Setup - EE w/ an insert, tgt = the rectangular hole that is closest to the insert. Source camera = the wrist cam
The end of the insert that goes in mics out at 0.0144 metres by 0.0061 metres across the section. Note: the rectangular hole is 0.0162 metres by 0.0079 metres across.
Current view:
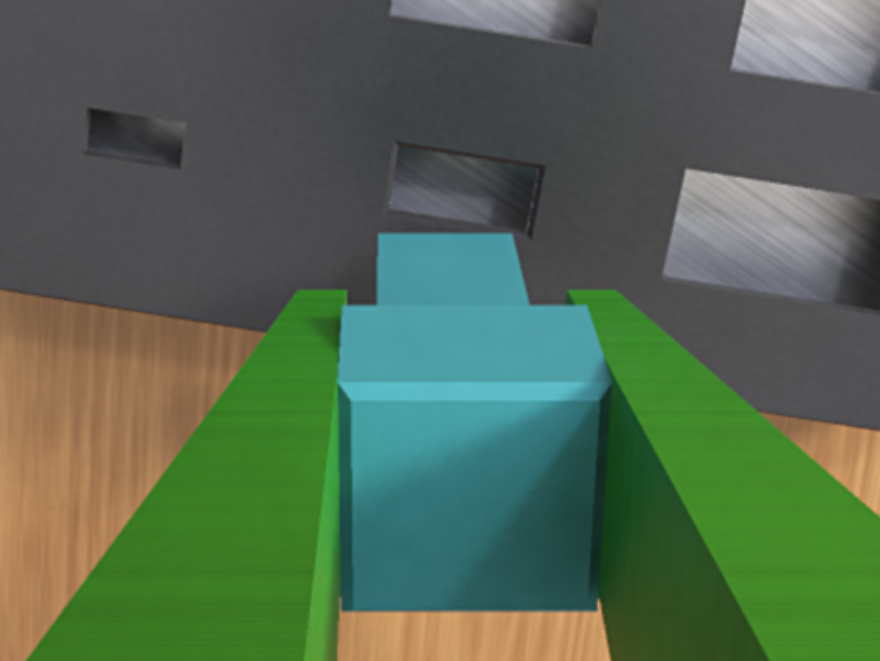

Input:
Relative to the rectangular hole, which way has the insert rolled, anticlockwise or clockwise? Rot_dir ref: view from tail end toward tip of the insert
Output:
anticlockwise
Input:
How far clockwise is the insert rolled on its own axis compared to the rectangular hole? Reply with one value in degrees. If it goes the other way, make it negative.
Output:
-9
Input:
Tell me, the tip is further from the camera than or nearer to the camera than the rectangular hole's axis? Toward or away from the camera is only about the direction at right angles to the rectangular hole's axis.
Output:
further
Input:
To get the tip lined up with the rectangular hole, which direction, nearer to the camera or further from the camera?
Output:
nearer
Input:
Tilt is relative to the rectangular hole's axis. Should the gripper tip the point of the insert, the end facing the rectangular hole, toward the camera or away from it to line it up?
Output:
Away from it
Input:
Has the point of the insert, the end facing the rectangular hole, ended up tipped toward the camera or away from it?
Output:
Toward the camera
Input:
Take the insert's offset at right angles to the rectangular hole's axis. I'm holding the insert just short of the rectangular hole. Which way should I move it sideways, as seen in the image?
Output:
Right.
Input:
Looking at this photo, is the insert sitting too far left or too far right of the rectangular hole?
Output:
It's sitting too far left.
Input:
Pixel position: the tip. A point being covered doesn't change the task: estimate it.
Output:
x=444, y=256
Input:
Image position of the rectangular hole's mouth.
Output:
x=463, y=191
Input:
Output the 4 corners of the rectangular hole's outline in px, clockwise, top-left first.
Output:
x=398, y=147, x=539, y=169, x=527, y=235, x=387, y=213
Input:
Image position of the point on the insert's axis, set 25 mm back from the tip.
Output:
x=455, y=357
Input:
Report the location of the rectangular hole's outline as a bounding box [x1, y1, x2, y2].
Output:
[387, 147, 539, 235]
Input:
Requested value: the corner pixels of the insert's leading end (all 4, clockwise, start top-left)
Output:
x=384, y=237, x=503, y=237, x=502, y=276, x=384, y=276
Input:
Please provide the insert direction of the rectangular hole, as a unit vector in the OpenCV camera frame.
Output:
[0.05, -0.29, 0.96]
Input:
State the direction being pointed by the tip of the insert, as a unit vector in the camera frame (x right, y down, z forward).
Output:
[0.00, -0.36, 0.93]
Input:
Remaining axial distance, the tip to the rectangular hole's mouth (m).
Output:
Can't tell exactly from nearly end-on: about 0.0030 to 0.0200 m. A side view would help.
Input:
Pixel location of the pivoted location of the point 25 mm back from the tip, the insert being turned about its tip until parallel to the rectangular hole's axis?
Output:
x=441, y=338
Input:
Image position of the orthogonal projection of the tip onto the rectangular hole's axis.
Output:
x=463, y=214
